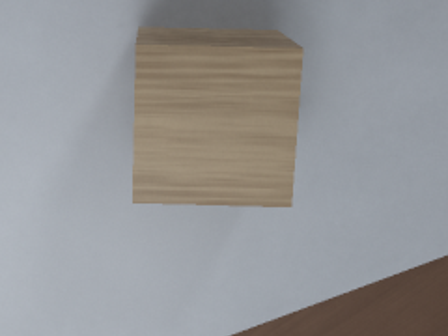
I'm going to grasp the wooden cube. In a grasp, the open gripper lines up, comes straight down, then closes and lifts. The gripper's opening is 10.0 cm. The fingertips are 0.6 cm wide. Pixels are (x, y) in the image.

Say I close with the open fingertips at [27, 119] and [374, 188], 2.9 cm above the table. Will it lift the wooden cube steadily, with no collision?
Yes.
